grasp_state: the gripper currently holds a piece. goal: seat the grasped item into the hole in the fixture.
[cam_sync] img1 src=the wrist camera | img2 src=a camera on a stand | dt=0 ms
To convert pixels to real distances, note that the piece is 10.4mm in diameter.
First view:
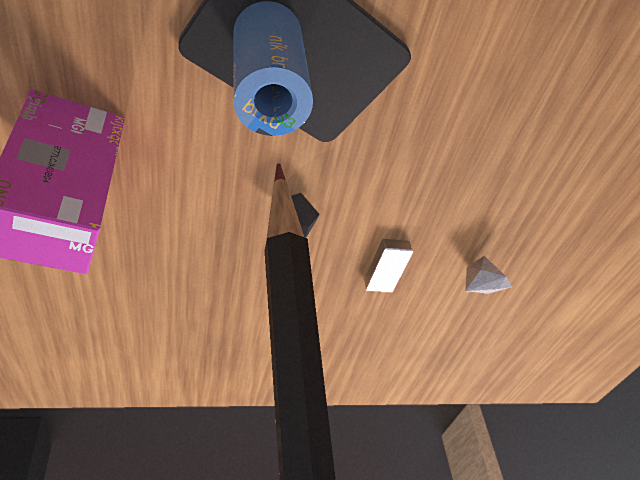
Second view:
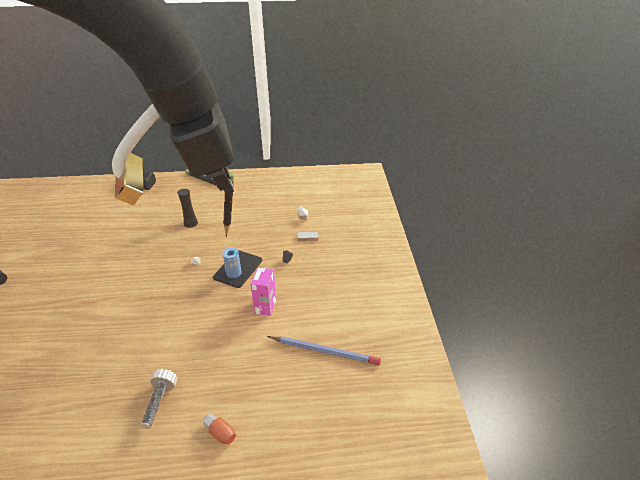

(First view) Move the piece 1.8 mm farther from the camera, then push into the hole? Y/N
No. Swing the piece's tail end 10.4° closer to the camera, pivoting on its leading end. Then make that move, and slide it straight in.
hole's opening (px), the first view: (273, 103)
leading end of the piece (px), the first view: (278, 164)
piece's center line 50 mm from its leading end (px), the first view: (296, 359)
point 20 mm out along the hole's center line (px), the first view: (277, 147)
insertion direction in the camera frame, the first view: [-0.11, -0.73, 0.67]
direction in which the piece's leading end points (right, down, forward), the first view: [-0.11, -0.84, 0.53]
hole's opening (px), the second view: (230, 252)
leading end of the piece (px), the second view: (226, 237)
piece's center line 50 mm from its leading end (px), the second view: (227, 207)
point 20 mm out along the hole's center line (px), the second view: (228, 242)
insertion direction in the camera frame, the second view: [0.00, 0.76, 0.65]
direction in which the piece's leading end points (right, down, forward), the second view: [-0.17, 0.78, 0.60]
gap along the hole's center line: 29.2 mm
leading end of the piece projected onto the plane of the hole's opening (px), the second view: (229, 252)
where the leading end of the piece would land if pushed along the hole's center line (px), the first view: (272, 97)
